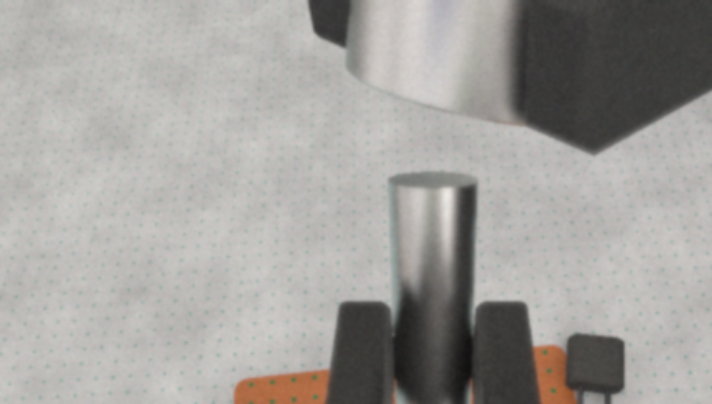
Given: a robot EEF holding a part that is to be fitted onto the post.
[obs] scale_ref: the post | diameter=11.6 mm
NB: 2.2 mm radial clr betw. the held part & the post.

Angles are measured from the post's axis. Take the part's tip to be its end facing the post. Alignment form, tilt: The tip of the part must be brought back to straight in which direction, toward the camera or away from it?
The tip must be brought back 6.8° toward the camera.

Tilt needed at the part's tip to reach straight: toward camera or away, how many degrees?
Toward, 6.8°

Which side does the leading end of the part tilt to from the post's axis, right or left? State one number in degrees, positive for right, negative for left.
-11.0

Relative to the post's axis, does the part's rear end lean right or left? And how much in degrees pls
right, 11.0°

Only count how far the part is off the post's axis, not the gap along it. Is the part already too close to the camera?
No

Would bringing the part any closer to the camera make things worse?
No

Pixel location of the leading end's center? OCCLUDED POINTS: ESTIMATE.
[468, 90]

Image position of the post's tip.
[433, 179]

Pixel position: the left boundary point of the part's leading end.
[345, 64]

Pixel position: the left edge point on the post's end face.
[388, 179]

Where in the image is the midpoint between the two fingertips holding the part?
[416, 25]

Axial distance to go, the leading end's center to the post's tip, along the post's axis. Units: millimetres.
10 mm

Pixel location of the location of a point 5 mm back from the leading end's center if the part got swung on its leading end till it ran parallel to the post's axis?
[469, 44]

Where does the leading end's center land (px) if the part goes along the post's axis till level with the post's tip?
[466, 176]

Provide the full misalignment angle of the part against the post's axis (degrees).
12.9°

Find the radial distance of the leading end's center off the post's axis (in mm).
5 mm
